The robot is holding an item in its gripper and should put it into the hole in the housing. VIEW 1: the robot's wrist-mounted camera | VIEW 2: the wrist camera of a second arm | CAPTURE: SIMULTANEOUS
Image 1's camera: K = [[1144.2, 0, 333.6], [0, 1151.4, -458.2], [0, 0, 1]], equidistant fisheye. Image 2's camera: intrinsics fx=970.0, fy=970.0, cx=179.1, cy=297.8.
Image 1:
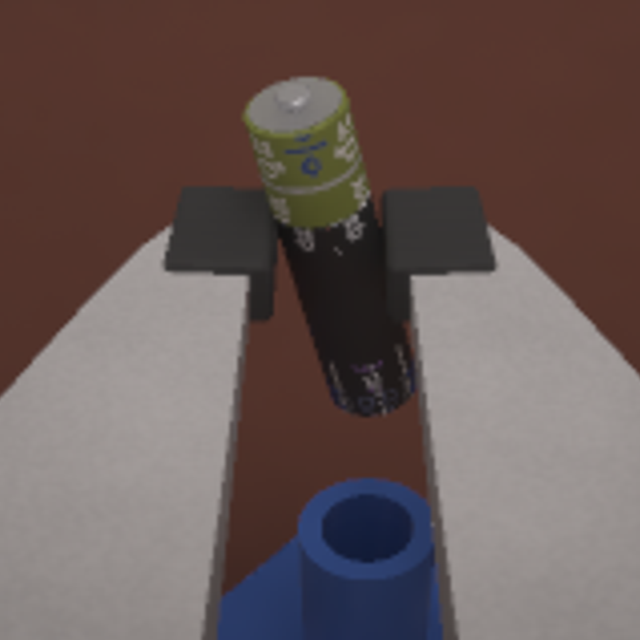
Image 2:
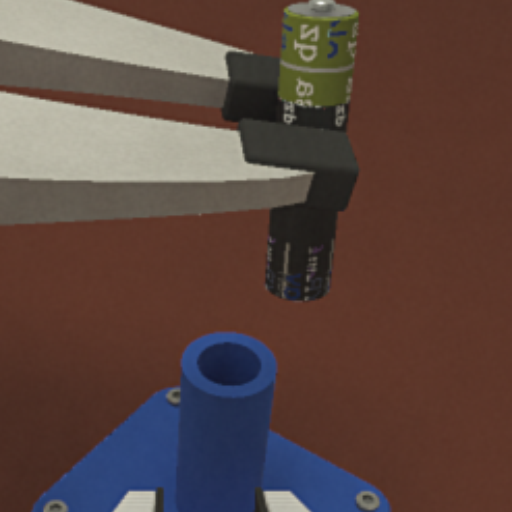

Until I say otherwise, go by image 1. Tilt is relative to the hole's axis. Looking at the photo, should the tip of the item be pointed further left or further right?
It should be pointed further left.
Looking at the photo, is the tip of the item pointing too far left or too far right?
It's pointing too far right.
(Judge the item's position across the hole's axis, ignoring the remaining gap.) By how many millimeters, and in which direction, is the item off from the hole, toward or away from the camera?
9.8 mm away from the camera
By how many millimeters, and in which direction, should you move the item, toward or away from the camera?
9.8 mm toward the camera
